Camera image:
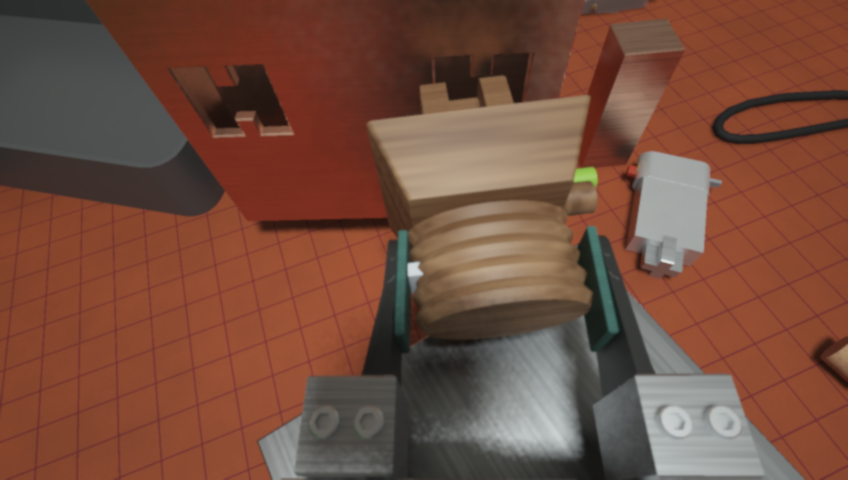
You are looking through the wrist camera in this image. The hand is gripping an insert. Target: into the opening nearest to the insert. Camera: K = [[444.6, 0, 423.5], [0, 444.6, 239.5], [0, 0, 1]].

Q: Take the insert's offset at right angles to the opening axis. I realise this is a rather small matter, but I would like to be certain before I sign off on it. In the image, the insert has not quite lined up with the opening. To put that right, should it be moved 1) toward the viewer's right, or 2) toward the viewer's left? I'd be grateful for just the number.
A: 1
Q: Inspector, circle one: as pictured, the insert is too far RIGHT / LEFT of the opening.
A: Left
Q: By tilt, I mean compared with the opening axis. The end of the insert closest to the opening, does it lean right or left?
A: It leans left.
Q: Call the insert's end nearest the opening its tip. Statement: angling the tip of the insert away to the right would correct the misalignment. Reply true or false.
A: true
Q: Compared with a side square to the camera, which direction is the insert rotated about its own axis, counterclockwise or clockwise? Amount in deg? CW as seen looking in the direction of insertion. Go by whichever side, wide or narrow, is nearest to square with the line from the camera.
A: 10 deg clockwise
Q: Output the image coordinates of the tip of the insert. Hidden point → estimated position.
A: (461, 111)
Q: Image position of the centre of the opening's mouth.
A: (480, 94)
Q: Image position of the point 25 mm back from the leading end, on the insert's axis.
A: (474, 172)
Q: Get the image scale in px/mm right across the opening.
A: 3.2
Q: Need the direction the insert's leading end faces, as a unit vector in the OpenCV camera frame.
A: [-0.11, -0.85, 0.51]
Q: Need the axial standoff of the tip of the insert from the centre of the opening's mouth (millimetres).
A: 5.8
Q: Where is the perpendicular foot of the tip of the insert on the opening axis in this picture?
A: (481, 107)
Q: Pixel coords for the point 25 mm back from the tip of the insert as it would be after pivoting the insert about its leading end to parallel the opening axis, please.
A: (464, 173)
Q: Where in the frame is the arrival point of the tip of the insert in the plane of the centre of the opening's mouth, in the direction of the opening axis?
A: (460, 98)
